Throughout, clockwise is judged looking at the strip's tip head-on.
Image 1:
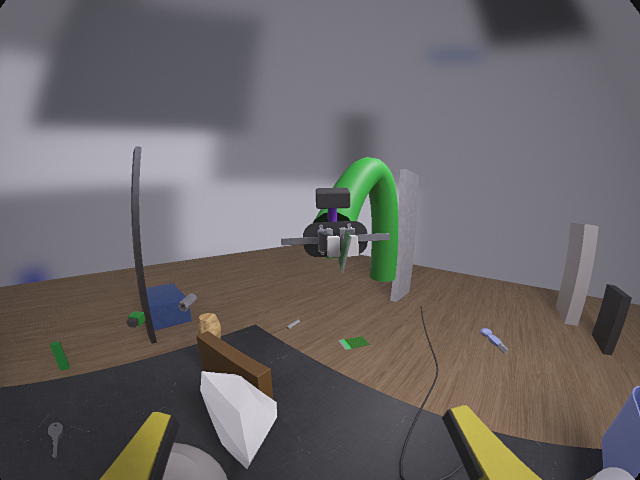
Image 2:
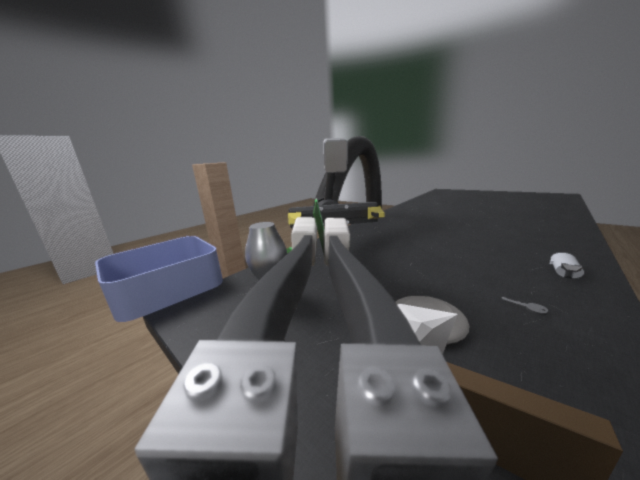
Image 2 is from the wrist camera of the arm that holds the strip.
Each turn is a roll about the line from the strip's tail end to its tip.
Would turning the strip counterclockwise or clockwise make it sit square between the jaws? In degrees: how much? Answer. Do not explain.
Counterclockwise, 15 degrees

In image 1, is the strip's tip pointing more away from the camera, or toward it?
Toward

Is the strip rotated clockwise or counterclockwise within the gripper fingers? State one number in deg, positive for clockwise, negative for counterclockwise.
15
